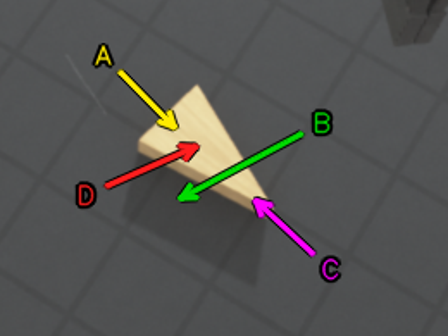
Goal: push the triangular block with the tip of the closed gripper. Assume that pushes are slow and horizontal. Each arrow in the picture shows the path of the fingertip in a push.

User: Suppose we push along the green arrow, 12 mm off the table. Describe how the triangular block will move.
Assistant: It slides, and turns clockwise by about 65° (seen from above).
